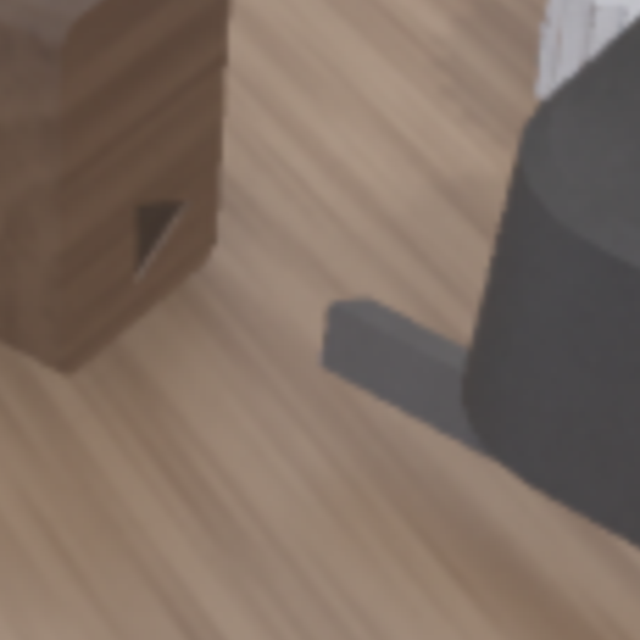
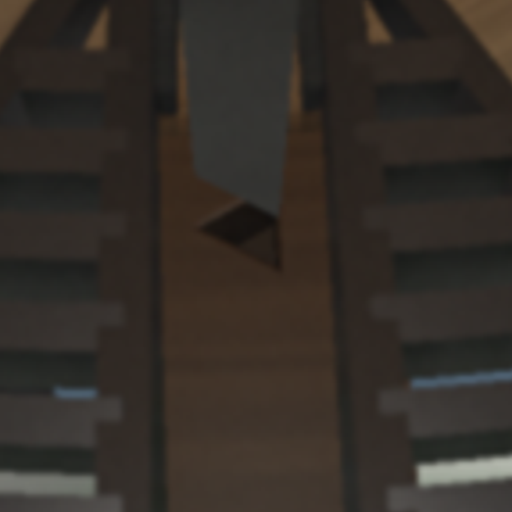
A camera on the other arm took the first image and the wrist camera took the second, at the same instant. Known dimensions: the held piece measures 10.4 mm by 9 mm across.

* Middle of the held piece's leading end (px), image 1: (335, 320)
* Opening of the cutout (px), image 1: (155, 230)
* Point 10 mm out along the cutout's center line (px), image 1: (221, 262)
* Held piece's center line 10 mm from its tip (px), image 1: (407, 358)
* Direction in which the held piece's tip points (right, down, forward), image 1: [-0.73, -0.45, 0.51]
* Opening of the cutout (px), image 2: (250, 225)
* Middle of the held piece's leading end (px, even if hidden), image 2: (249, 175)
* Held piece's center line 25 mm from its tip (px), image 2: (250, 107)
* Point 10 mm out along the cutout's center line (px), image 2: (250, 209)
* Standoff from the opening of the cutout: 26.5 mm
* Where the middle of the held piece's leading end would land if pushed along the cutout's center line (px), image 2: (251, 223)
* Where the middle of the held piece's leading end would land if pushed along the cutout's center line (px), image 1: (154, 232)
